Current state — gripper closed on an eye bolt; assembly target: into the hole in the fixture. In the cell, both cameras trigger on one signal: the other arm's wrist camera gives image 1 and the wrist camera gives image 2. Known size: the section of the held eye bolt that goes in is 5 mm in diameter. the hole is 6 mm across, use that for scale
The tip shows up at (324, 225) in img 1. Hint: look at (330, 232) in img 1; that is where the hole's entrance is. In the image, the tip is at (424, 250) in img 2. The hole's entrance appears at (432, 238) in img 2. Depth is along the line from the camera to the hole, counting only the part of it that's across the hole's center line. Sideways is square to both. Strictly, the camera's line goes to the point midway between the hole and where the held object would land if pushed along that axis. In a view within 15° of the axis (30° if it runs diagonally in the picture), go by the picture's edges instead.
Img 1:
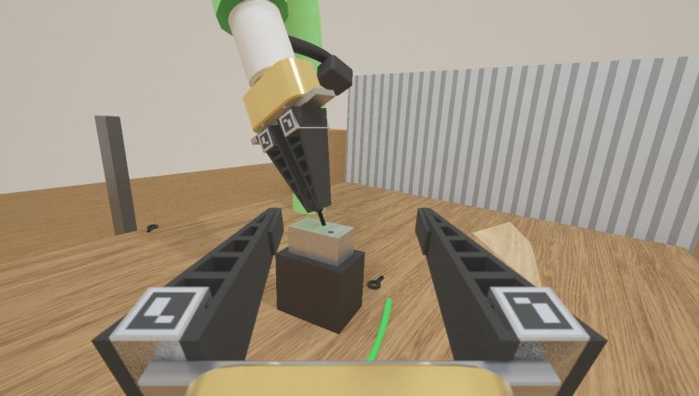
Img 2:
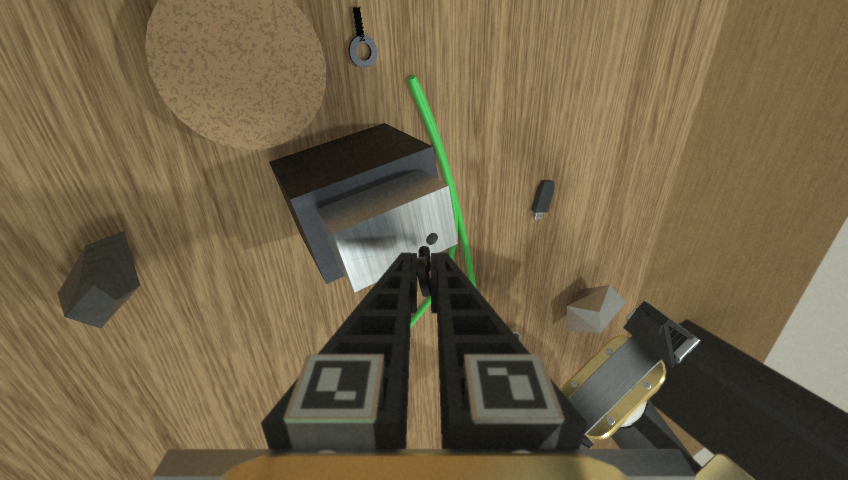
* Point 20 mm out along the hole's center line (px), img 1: (331, 210)
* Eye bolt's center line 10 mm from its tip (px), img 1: (320, 215)
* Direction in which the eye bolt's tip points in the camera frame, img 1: [0.33, 0.94, -0.05]
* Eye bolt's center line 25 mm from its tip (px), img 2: (424, 284)
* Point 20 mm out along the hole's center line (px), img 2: (455, 259)
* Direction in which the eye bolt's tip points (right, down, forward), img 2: [0.00, -0.48, 0.88]
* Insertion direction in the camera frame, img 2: [-0.47, -0.42, 0.78]
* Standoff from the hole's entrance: 4.7 mm
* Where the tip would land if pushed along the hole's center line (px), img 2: (419, 245)
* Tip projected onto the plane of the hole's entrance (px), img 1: (324, 230)
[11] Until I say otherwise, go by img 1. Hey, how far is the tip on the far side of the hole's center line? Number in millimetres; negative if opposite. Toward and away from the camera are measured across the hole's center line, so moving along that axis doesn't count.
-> 3.0
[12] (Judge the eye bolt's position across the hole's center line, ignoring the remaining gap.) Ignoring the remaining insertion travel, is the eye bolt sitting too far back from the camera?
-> Yes.
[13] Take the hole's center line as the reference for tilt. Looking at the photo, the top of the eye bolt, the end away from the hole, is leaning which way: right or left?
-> left
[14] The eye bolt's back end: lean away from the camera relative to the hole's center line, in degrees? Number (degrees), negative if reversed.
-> 20
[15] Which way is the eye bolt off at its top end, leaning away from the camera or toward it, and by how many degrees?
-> Away from the camera, 20°
